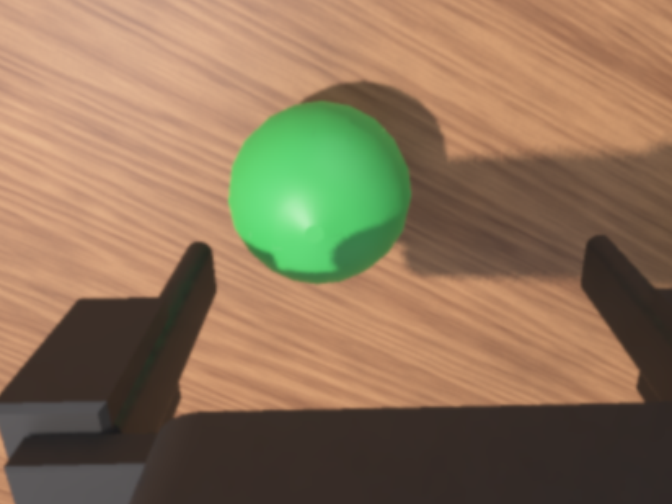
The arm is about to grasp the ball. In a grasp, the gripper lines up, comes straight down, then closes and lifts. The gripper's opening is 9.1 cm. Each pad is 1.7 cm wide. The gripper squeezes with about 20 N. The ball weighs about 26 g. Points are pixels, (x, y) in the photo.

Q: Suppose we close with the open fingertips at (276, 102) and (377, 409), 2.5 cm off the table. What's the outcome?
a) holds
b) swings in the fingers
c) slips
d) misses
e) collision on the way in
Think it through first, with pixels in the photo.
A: Way in: clear.
The fingers overlap it by 1.9 cm from their tips.
Width at the pads: 4.2 cm
Once gripped, the pads press on it about 10° from head-on.
Weight: about 26 g
Center of mass: (320, 191), 0.3 cm horizontally from the middle of where it's gripped
The pads can hold that.
Answer: a
